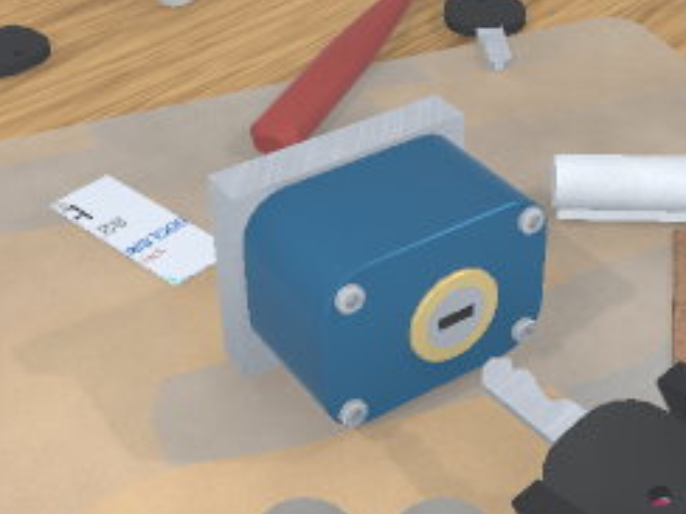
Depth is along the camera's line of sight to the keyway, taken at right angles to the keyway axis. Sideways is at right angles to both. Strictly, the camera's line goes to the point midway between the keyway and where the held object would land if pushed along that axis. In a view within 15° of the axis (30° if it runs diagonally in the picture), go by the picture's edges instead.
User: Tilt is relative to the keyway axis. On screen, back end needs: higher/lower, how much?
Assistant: Lower, 3.1°

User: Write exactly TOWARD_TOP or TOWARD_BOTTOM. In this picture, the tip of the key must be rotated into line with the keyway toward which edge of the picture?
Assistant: TOWARD_TOP

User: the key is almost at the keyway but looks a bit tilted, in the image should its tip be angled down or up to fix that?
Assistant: its tip should be angled up.

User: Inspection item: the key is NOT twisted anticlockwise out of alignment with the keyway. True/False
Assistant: False

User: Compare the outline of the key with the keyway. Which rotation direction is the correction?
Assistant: Clockwise

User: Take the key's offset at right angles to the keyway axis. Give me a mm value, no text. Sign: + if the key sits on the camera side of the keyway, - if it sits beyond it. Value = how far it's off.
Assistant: -4.3

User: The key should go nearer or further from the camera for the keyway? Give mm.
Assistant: Nearer, 4.3 mm.

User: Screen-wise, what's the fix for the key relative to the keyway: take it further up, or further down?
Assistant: Take it further up on the screen.

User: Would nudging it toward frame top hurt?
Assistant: No
